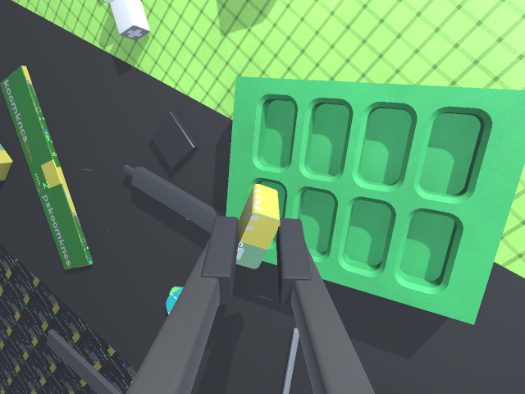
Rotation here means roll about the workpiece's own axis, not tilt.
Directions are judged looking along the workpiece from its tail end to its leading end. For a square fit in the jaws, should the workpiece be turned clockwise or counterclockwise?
Counterclockwise

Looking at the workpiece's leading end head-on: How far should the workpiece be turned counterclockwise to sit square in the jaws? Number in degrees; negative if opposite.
-19
